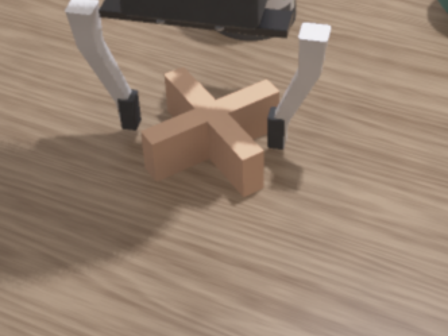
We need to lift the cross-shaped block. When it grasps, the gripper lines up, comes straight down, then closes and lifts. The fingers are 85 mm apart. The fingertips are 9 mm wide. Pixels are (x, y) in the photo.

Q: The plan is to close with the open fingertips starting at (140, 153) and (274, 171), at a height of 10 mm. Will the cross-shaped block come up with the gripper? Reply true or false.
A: true
